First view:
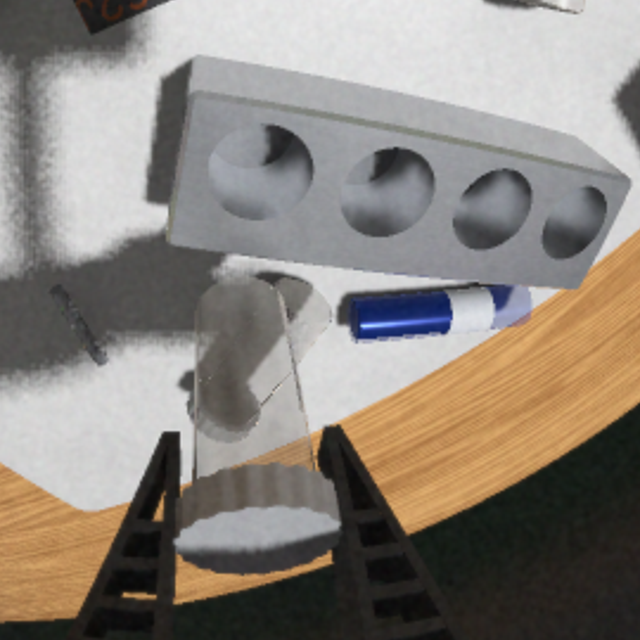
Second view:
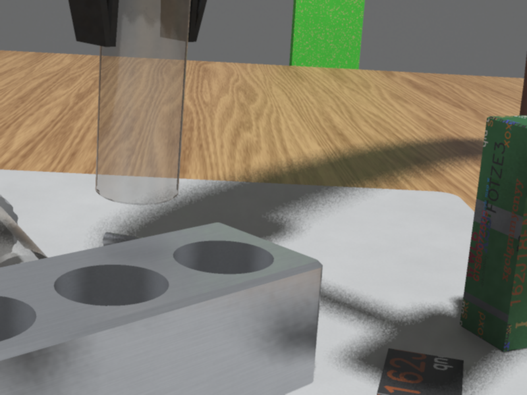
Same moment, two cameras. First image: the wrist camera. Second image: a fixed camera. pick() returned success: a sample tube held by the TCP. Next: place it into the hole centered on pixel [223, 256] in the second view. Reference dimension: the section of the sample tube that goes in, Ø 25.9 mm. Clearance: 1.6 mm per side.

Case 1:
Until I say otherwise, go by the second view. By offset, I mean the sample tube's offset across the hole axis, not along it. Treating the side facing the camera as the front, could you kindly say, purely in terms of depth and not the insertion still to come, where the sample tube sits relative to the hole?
Behind it

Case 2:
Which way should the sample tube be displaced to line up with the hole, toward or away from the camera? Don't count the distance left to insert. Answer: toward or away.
toward

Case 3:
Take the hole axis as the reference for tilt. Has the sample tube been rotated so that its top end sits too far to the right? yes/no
yes

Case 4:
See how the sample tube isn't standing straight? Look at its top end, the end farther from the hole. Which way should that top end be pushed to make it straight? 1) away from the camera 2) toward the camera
1

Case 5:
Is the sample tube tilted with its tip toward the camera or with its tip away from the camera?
It's tilted 2.1° with its tip away from the camera.
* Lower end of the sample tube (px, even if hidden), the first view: (240, 310)
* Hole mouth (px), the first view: (260, 174)
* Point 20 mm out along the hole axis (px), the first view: (268, 213)
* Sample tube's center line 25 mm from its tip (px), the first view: (246, 371)
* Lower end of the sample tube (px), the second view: (137, 193)
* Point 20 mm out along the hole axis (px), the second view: (227, 189)
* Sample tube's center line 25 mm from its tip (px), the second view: (140, 115)
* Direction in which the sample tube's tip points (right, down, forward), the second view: [-0.09, 0.95, 0.29]
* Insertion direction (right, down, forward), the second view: [-0.06, 0.96, 0.26]
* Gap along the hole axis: 9.9 mm
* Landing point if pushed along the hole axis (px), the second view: (136, 223)
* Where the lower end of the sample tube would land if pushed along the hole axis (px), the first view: (238, 289)

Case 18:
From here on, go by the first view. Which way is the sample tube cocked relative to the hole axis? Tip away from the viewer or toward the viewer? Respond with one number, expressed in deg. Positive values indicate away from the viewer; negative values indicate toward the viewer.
2.4
